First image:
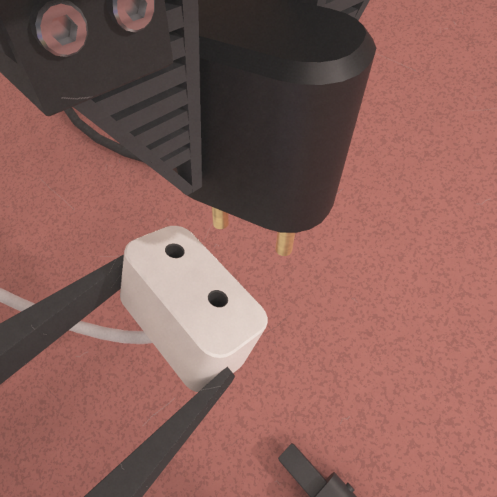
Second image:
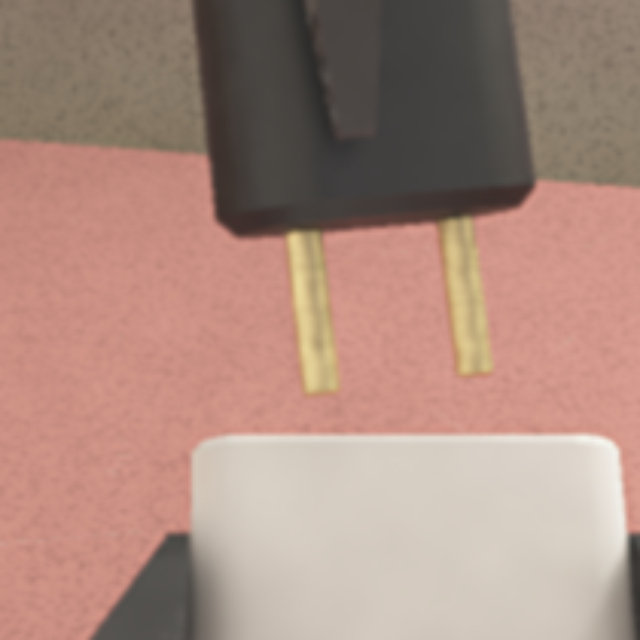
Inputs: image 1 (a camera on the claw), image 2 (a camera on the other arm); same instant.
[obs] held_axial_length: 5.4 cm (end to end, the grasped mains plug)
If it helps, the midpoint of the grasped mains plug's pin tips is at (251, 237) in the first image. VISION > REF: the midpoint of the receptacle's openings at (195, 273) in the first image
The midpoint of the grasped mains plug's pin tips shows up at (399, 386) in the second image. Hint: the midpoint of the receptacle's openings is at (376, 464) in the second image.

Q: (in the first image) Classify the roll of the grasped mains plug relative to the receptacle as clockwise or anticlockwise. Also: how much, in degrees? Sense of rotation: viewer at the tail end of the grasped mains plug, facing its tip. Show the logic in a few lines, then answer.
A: Across its tip, its midline runs from (214, 221) to (290, 253)
Matched to the receptacle, that would run from (223, 213) to (282, 263)
So it's rolled about 19° anticlockwise
Answer: Anticlockwise, 19°

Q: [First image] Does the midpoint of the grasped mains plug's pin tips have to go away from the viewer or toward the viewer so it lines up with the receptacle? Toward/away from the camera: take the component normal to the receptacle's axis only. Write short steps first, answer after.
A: The first image: tip at (251, 237), receptacle at (195, 273)
The second image: tip at (399, 386), receptacle at (376, 464)
Let g be the gap along the axis, d the offset away from the first image's camera, and s the offset to the right in the first image
s ≈ 10.6 mm
In the first image it looks 13.7 mm out along the axis: 0.64 g + 0.77 d - 0.06 s = 13.7
In the second image it looks 8.4 mm out along the axis: 0.97 g - 0.18 d - 0.14 s = 8.4
Solving: g = 11.8 mm, d = 8.8 mm
Answer: Toward

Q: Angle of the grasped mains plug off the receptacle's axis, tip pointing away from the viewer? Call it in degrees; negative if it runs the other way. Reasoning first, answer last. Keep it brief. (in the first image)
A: If it were straight, the grasped mains plug would be seen about 48° from end-on
It's seen about 39° from end-on
Its tail end leans 48 - 39 = 9° toward the viewer, so its tip points away from the viewer
Answer: 9

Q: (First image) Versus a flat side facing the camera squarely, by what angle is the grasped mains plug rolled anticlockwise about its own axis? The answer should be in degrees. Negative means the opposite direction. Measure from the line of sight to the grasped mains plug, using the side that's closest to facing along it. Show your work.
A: Across its tip, its midline runs from (214, 221) to (290, 253)
Square to the camera, that would run from (208, 235) to (294, 238)
So it's rolled about 26° clockwise
Answer: -26

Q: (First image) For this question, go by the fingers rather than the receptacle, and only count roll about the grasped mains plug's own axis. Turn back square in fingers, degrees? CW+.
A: +19°

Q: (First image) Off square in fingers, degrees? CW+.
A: -19°

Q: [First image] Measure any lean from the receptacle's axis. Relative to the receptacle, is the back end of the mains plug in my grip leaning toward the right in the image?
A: No

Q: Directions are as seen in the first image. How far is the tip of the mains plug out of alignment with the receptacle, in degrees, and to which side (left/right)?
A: 14 degrees, right
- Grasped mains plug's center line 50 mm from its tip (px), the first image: (257, 48)
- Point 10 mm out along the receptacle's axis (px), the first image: (203, 249)
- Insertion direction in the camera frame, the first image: [-0.29, 0.66, 0.70]
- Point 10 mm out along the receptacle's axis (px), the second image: (372, 368)
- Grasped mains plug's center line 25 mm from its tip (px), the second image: (372, 164)
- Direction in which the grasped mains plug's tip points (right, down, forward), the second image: [0.11, 0.97, -0.19]
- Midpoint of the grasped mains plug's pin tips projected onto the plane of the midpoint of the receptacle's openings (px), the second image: (404, 492)
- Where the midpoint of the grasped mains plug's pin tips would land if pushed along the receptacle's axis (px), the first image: (239, 264)

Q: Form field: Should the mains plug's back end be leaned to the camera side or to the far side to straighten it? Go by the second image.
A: The back end should be leaned 16° to the far side.

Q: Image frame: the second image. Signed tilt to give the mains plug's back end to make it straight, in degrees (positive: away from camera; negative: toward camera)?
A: +16°

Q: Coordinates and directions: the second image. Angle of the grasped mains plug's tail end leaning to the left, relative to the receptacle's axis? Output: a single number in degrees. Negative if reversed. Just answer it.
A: 5

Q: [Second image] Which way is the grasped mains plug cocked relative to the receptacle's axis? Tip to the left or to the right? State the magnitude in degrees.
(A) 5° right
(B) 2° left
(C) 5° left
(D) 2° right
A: A
